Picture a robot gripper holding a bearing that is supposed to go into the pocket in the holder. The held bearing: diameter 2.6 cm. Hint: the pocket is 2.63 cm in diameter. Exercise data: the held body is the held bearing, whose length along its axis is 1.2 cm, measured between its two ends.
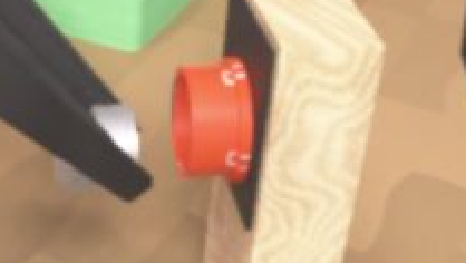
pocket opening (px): (181, 122)
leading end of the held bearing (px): (131, 147)
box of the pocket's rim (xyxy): [172, 74, 191, 169]
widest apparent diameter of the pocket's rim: 94 px
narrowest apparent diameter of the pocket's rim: 18 px
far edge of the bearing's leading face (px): (126, 146)
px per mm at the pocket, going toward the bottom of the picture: 3.6
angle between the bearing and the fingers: 49 degrees
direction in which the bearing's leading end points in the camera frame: [0.98, -0.05, 0.21]
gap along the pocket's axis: 9.9 mm
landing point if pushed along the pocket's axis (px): (163, 145)
